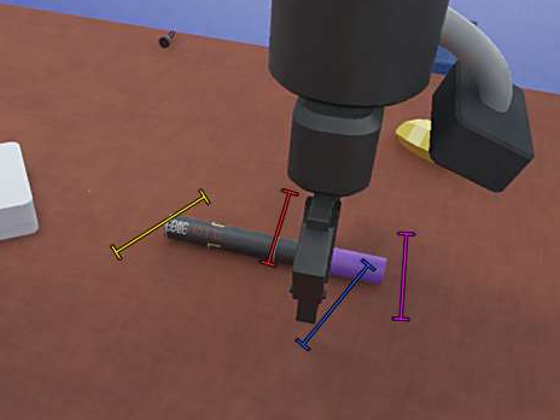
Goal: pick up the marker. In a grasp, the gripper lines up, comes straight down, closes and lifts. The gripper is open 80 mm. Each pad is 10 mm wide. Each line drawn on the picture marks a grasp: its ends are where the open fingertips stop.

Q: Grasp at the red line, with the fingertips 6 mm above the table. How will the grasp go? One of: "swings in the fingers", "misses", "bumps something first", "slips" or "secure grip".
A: secure grip
